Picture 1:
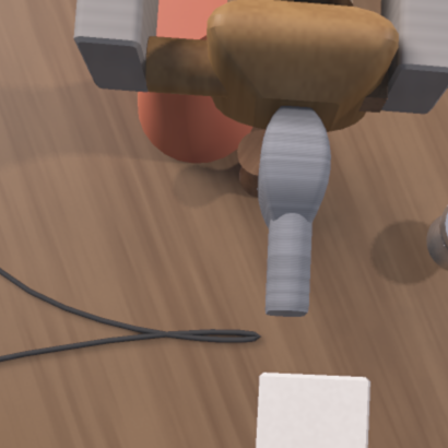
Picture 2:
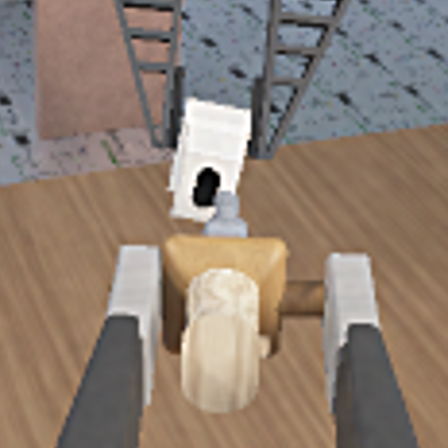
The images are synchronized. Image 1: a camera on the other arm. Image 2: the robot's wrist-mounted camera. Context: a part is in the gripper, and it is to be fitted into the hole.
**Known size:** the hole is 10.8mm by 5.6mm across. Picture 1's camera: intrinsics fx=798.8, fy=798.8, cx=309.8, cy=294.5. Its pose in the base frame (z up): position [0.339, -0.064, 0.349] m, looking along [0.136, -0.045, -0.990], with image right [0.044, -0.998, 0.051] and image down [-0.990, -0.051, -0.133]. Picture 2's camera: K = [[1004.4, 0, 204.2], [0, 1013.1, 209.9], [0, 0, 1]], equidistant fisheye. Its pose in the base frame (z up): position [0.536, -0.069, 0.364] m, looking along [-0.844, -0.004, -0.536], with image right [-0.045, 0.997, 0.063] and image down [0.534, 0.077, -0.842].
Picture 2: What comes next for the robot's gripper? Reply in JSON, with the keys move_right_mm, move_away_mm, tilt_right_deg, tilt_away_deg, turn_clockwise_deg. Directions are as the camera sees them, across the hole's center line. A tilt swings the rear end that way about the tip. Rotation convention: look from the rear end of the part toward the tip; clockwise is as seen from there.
{"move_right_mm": -4.6, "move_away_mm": -0.6, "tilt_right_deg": 0, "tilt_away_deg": 0, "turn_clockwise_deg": 10}
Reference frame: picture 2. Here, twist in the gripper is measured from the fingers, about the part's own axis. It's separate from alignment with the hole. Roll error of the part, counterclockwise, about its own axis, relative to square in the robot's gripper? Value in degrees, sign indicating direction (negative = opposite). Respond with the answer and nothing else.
0
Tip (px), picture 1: [286, 313]
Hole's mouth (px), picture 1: [319, 375]
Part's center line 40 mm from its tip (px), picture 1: [298, 16]
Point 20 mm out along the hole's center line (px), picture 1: [326, 221]
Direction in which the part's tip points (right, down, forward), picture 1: [-0.04, 0.99, -0.11]
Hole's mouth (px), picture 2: [206, 188]
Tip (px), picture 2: [226, 210]
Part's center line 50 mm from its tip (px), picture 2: [221, 355]
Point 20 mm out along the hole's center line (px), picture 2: [202, 236]
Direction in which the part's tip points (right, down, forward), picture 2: [0.04, -0.51, 0.86]
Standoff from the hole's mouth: 7.8 mm
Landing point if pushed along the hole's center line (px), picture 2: [226, 192]
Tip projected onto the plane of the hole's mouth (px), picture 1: [283, 374]
